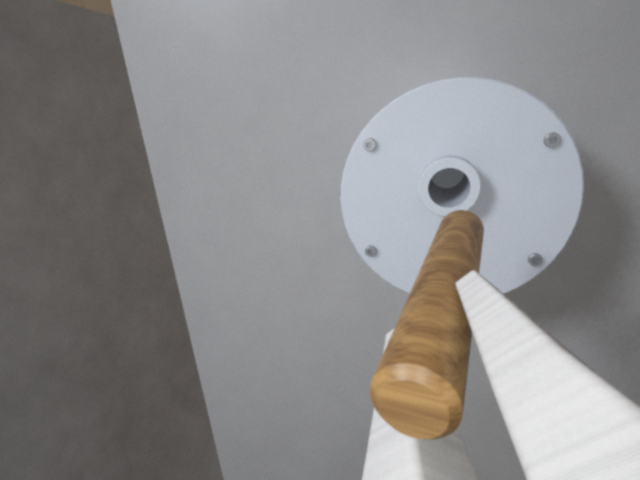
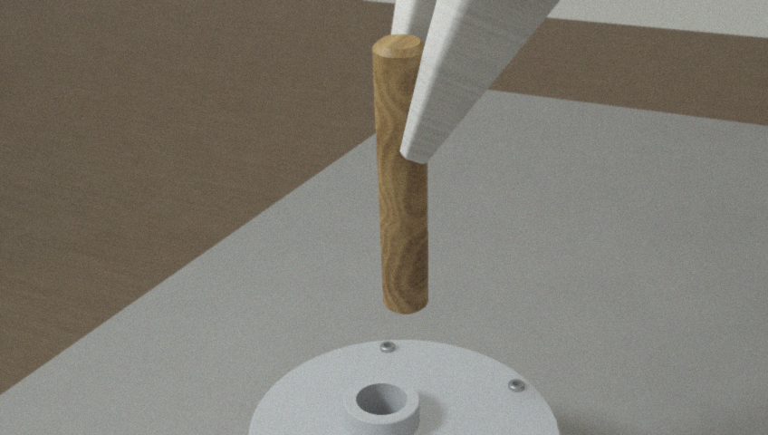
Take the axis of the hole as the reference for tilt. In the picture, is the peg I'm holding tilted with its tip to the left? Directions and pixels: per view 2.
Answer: No
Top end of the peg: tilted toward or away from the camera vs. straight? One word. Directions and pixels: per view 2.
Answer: toward
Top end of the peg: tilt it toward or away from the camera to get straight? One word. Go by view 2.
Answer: away
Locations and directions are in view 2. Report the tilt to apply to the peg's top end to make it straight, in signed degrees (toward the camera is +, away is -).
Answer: -8°
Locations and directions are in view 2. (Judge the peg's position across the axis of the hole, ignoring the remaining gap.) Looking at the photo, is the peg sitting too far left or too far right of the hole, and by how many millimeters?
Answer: Too far right, 8.6 mm
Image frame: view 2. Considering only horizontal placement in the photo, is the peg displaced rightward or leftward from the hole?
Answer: It's displaced rightward.
